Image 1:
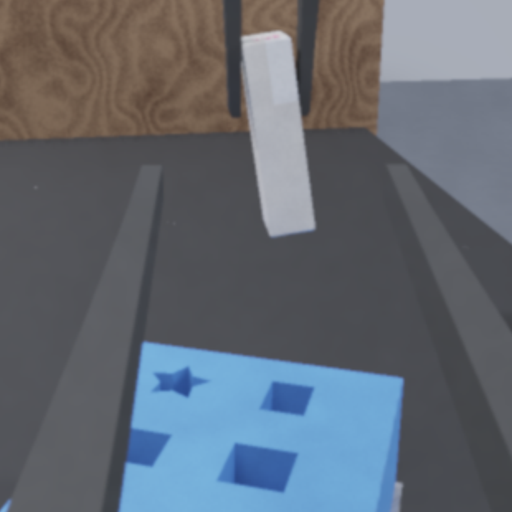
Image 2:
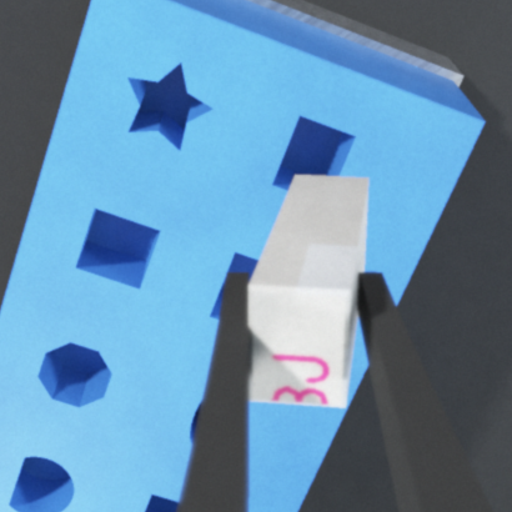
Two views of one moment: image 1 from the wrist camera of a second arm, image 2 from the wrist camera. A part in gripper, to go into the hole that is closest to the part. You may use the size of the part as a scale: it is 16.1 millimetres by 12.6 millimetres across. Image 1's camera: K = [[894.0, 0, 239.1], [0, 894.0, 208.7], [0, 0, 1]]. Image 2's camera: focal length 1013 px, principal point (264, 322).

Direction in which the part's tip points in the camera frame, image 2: [0.14, -0.39, 0.91]
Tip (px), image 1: (288, 225)
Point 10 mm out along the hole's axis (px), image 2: (316, 174)
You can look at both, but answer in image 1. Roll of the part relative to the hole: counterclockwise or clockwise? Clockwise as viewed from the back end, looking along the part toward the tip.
Counterclockwise
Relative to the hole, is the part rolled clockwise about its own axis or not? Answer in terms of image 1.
No
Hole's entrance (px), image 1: (287, 397)
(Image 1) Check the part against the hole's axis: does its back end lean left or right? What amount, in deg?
Left, 9°
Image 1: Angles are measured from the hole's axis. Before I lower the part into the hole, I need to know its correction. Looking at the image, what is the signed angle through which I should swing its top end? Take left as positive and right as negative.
-9°
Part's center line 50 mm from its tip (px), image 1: (264, 50)
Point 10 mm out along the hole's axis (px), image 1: (288, 368)
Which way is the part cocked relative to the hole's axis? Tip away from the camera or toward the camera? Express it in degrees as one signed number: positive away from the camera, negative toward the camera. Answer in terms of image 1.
-1
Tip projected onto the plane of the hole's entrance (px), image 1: (284, 388)
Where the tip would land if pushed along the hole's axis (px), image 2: (313, 136)
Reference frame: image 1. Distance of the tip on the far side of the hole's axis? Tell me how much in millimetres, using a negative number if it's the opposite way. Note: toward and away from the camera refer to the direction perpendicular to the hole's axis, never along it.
5.5
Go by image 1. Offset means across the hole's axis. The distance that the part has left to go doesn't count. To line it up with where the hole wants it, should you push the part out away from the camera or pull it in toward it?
Pull in
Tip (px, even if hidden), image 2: (330, 220)
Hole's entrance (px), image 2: (313, 160)
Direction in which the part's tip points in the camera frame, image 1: [0.15, 0.95, 0.29]
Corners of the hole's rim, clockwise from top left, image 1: (272, 380), (314, 387), (303, 416), (259, 409)
